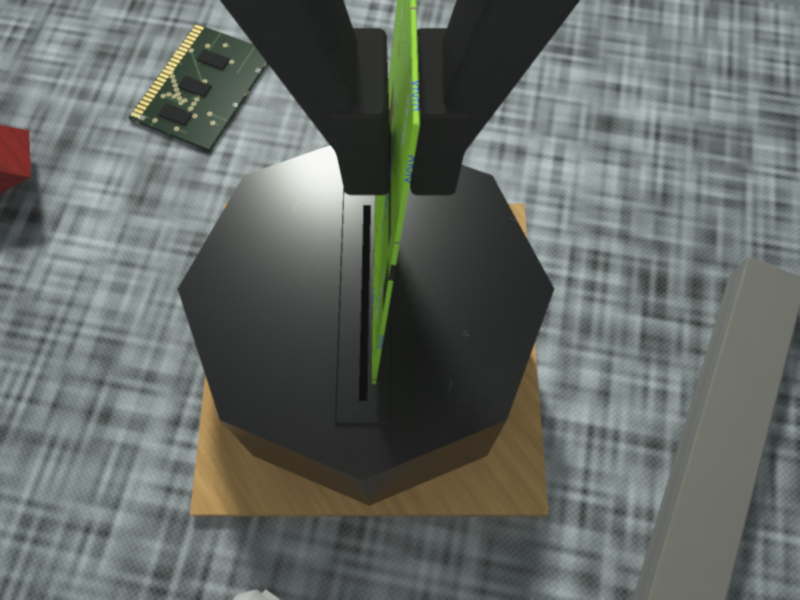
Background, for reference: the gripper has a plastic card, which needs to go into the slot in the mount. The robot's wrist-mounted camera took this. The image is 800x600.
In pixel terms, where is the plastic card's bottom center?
(374, 287)
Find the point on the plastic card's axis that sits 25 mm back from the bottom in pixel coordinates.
(382, 229)
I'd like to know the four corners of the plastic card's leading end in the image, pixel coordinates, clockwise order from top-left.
(374, 207), (377, 208), (375, 379), (371, 379)
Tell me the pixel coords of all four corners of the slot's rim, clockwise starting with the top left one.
(363, 205), (371, 205), (367, 400), (358, 400)
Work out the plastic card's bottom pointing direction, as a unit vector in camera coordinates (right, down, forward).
[-0.10, 0.51, 0.85]
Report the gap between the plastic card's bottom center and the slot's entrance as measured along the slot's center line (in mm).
4 mm
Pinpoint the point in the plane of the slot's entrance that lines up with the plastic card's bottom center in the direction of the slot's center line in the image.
(375, 293)
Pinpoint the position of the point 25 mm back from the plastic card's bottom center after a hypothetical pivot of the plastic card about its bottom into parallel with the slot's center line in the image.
(371, 241)
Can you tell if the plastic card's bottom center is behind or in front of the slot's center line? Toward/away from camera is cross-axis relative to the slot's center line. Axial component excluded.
Behind
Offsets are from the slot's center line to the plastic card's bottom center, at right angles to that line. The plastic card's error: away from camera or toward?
Away from the camera.
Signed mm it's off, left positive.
-3 mm
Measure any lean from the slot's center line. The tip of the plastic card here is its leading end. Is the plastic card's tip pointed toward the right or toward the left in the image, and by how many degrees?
Toward the left, 6°
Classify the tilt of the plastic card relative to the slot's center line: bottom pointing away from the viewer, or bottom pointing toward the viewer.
Toward
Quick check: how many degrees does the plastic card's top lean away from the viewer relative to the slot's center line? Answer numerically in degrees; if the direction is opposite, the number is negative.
7
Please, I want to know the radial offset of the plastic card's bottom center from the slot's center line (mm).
3 mm
